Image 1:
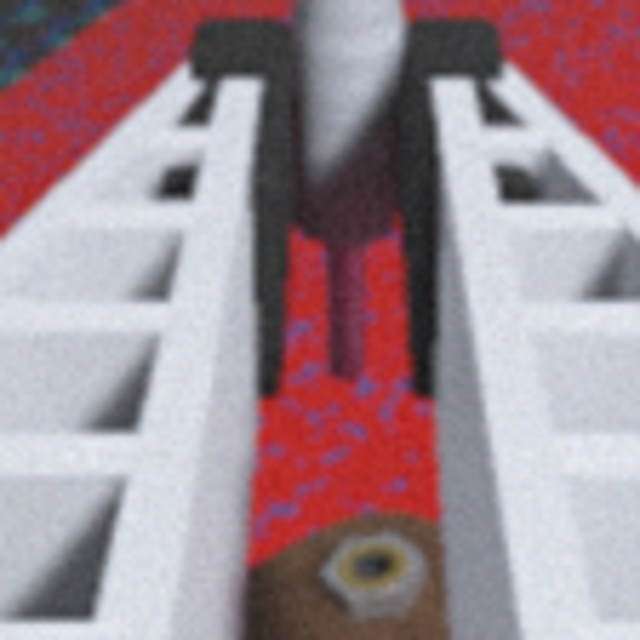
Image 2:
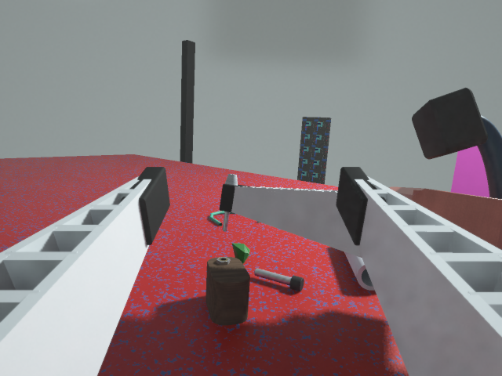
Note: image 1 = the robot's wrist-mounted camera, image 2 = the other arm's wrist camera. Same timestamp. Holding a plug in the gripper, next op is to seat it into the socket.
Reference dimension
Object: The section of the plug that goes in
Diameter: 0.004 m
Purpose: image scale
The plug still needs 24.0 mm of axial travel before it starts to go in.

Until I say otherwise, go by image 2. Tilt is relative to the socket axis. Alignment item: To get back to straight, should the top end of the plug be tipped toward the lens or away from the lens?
The top end should be tipped 7° toward the lens.
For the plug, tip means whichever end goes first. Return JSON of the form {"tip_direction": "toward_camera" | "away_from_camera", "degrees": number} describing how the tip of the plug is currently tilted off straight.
{"tip_direction": "toward_camera", "degrees": 7}
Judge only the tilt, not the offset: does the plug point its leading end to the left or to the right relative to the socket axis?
Left
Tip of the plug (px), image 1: (346, 374)
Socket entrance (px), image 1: (372, 565)
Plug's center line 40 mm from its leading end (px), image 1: (346, 9)
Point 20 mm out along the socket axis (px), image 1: (345, 410)
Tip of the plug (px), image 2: (224, 231)
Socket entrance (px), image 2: (223, 259)
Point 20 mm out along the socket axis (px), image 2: (224, 236)
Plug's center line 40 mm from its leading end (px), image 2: (231, 182)
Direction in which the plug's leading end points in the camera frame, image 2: [-0.15, 0.99, 0.06]
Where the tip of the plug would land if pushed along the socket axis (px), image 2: (223, 258)
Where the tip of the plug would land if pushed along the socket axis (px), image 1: (379, 562)
